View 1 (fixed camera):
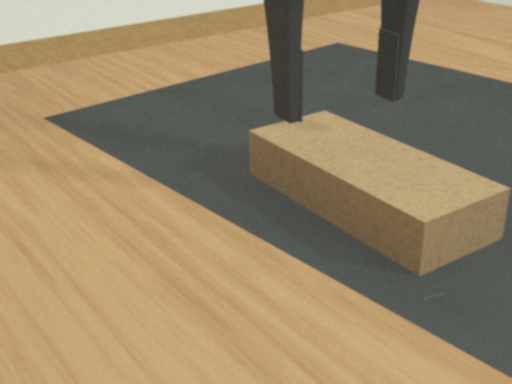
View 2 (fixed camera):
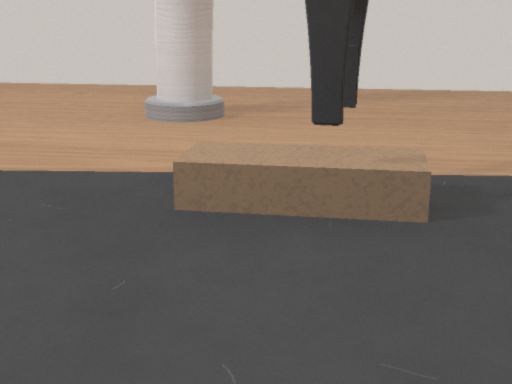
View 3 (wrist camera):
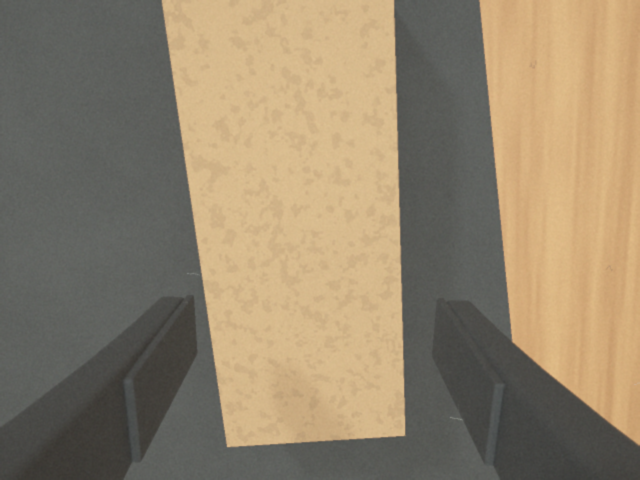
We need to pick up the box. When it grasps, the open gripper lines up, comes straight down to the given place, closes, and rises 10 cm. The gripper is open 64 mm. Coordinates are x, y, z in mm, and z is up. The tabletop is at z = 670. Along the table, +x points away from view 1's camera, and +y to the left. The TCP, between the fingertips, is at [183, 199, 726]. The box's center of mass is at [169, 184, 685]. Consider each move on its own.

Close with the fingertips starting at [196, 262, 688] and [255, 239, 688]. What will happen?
It slips out as the fingers close.

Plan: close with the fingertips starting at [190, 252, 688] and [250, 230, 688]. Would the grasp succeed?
No
